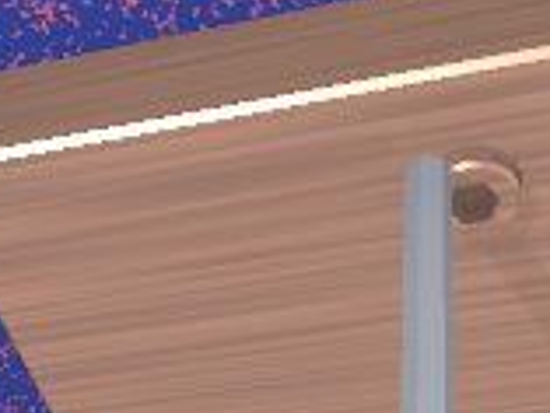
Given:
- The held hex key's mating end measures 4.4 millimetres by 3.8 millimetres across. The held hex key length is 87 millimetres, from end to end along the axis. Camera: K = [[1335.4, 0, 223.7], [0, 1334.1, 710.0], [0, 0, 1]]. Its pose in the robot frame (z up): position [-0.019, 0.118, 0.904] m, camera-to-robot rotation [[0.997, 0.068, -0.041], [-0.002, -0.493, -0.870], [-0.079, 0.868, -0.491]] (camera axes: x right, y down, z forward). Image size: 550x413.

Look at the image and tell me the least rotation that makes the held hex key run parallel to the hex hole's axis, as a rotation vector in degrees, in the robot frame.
[0, 0, 0]
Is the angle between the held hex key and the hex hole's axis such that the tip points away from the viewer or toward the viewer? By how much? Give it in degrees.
0 deg
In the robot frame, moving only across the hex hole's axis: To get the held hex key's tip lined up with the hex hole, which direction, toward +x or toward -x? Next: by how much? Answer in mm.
+x, 5.0 mm
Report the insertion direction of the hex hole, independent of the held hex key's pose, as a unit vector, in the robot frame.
[0.00, 0.00, -1.00]
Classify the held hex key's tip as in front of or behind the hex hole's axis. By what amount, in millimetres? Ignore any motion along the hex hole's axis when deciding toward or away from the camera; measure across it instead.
In front, 6.1 mm
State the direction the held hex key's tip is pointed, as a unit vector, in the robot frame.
[0.00, 0.00, -1.00]
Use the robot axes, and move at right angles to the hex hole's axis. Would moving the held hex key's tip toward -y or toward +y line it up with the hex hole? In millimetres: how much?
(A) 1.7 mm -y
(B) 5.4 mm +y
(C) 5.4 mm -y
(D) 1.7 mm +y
C
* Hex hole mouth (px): (472, 205)
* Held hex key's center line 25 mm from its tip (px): (427, 369)
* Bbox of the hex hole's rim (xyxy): [447, 184, 498, 225]
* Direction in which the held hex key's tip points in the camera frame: [0.08, -0.87, 0.49]
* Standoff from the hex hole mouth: 2.3 mm
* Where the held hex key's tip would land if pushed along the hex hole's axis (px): (428, 155)
